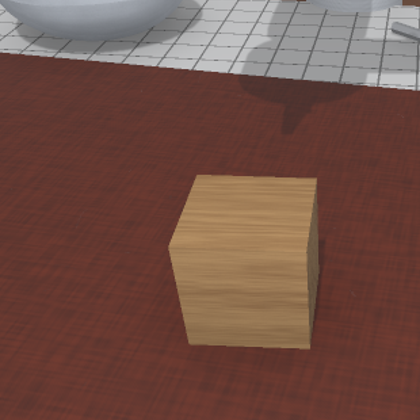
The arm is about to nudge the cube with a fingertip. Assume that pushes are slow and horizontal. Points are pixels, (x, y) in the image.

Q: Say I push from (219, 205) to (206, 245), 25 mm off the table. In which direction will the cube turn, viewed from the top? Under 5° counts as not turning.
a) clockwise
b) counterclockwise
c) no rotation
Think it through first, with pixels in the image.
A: In the image, it goes mostly down.
The center of mass is at (253, 261).
The push's line passes left of the center of mass.
Pushing down, left of the center of mass, turns it counterclockwise.
Answer: b
